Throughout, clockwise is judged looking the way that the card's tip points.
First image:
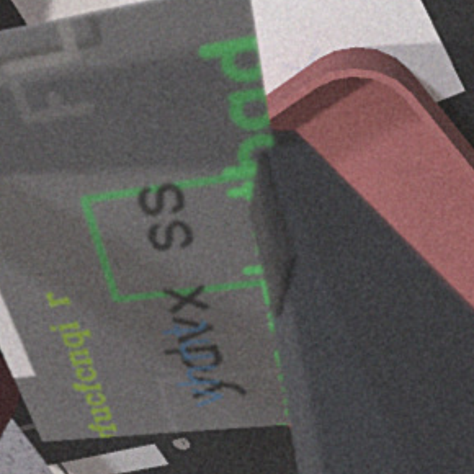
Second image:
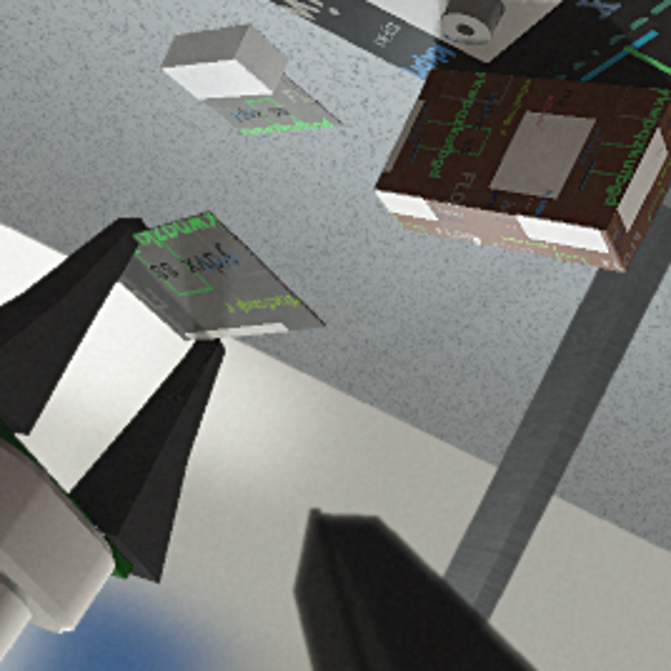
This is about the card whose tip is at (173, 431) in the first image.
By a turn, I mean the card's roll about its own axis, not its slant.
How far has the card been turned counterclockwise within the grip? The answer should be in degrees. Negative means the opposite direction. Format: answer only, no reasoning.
-6
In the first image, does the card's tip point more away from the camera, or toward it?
away
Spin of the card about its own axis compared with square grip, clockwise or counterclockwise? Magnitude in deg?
clockwise, 6°
